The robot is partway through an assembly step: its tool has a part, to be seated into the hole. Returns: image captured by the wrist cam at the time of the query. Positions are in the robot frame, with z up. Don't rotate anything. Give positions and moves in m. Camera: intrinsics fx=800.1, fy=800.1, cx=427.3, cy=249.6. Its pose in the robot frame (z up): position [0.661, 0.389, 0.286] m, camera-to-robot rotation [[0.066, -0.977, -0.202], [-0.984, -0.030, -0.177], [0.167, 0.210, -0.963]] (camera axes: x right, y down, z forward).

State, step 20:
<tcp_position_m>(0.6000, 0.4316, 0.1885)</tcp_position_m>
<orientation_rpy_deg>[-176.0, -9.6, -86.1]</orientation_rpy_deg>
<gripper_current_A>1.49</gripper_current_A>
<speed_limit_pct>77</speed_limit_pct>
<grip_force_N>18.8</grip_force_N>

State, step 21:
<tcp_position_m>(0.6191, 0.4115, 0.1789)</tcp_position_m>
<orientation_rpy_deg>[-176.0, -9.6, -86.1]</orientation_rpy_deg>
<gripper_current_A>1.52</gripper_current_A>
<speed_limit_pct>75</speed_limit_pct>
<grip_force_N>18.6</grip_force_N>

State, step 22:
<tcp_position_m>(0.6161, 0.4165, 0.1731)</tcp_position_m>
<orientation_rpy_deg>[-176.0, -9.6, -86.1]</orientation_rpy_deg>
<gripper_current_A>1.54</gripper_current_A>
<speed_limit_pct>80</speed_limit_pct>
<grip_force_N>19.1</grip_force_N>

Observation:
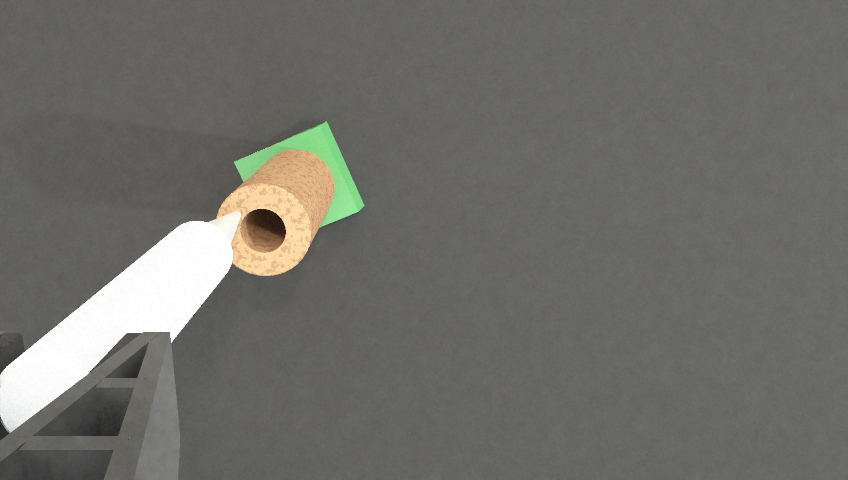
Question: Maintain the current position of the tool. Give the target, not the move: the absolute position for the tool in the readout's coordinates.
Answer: (0.6161, 0.4165, 0.1731)
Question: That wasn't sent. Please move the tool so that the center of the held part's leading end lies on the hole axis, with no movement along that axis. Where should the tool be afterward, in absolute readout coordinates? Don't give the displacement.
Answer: (0.6120, 0.4100, 0.1738)
